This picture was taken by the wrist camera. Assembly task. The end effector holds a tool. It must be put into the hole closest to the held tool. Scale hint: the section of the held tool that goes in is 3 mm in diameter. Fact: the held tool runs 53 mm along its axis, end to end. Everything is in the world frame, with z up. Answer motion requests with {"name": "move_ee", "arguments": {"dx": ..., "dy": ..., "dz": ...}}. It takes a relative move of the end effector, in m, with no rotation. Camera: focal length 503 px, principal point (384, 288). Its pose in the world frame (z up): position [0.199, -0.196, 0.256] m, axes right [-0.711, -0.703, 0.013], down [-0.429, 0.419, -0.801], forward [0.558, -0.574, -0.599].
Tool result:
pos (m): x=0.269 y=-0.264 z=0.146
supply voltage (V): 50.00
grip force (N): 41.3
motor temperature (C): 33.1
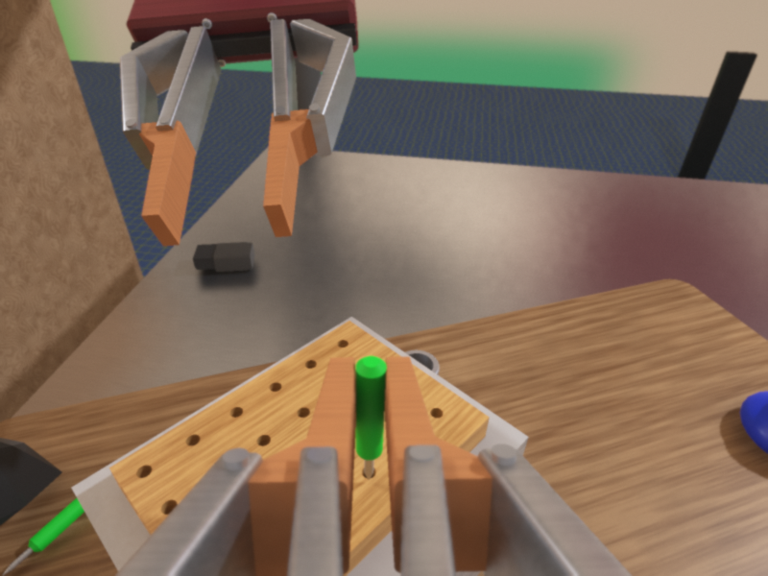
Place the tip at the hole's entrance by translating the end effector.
{"name": "move_ee", "arguments": {"dx": 0.002, "dy": -0.002, "dz": -0.001}}
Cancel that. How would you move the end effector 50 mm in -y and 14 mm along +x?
{"name": "move_ee", "arguments": {"dx": 0.014, "dy": -0.050, "dz": 0.000}}
